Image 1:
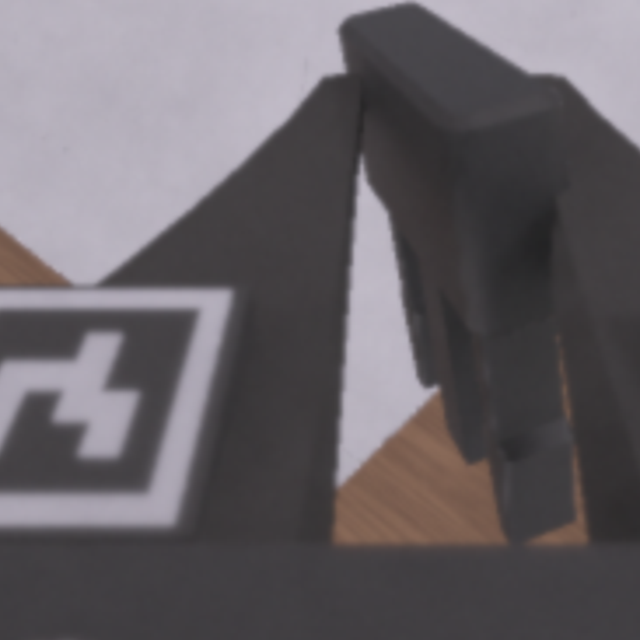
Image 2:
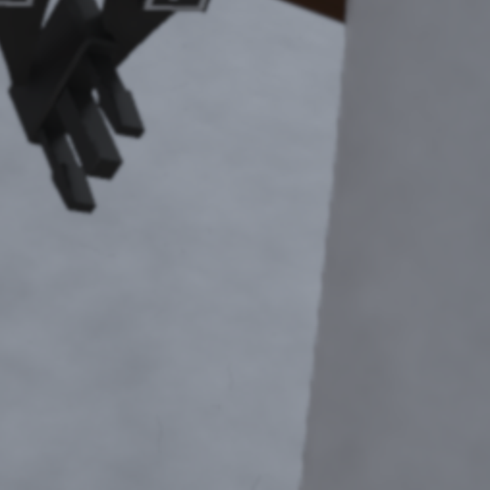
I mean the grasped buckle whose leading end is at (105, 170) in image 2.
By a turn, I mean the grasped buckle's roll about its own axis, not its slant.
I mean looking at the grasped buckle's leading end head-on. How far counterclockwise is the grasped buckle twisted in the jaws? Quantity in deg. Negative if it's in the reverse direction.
-19
